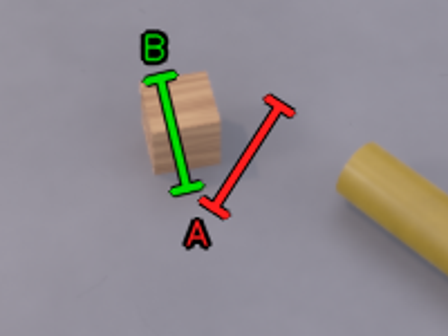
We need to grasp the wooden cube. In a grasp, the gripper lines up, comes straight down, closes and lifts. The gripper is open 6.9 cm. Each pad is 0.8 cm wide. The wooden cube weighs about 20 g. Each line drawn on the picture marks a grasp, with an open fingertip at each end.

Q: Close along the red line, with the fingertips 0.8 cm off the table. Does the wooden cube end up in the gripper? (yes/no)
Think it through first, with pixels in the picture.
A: Open fingertips: (214, 207) and (279, 106)
Way in: clear.
Between the pads: nothing. They close 0.8 cm to the side of it.
Answer: no
